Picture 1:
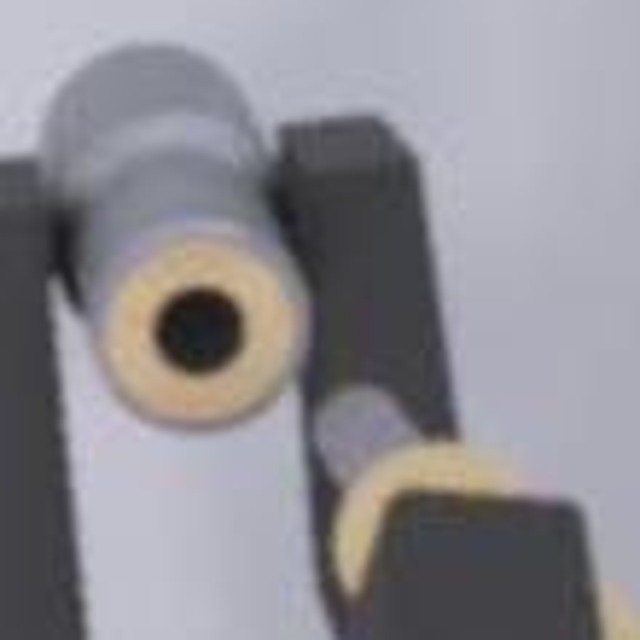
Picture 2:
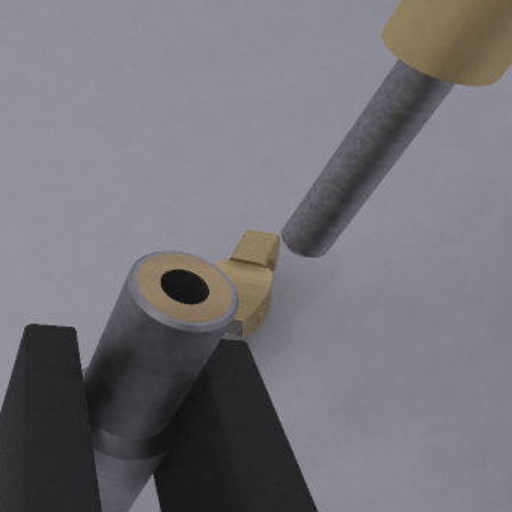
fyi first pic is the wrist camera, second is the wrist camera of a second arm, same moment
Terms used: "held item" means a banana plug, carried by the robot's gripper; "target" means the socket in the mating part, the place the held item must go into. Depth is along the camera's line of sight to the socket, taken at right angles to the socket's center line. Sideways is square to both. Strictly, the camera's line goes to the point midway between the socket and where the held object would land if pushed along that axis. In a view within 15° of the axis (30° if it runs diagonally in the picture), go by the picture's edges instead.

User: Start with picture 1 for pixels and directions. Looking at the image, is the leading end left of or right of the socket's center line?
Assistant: Right

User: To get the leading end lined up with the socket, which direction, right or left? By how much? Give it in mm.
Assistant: Left, 5 mm

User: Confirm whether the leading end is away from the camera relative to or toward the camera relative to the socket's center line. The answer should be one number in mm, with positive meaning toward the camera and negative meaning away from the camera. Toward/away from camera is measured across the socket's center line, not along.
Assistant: -4

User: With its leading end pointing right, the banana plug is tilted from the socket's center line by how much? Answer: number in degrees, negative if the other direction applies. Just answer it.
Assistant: -3.5
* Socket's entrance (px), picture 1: (199, 330)
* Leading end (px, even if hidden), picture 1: (355, 426)
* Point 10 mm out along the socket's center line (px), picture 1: (215, 384)
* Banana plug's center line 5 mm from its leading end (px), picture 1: (375, 454)
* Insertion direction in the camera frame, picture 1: [0.09, -0.32, 0.94]
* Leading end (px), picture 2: (300, 245)
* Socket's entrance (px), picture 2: (184, 286)
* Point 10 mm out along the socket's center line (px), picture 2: (225, 207)
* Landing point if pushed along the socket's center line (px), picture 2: (255, 315)
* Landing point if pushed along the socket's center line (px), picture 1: (333, 375)
